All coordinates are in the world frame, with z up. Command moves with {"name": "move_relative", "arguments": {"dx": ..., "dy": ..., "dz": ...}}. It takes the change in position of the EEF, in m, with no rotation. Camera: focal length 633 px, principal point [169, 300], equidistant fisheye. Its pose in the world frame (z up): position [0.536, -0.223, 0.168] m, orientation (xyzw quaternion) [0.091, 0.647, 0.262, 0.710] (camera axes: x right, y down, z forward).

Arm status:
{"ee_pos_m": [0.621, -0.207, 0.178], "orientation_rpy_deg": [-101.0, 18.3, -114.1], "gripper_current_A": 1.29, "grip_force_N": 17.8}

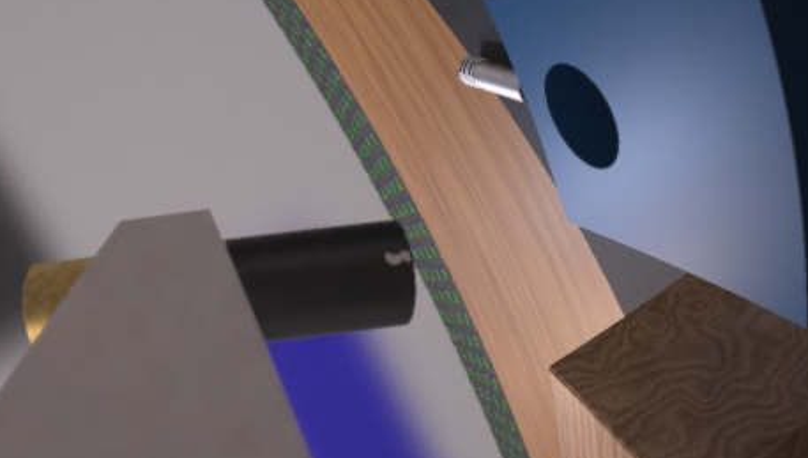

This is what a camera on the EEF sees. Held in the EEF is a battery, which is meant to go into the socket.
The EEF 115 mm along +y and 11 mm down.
{"name": "move_relative", "arguments": {"dx": 0.000, "dy": 0.115, "dz": -0.011}}
